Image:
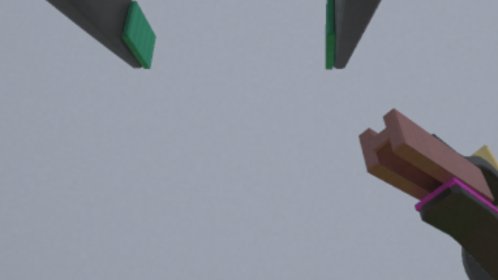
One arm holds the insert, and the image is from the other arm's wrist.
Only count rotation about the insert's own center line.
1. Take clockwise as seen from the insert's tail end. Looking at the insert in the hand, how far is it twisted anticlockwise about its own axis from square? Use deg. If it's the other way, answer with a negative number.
3
